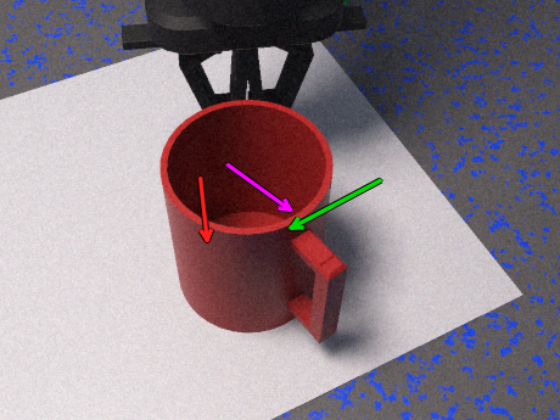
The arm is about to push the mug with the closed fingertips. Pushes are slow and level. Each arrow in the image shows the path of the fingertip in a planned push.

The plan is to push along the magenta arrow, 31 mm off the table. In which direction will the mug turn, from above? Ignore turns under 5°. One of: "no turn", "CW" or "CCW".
CW
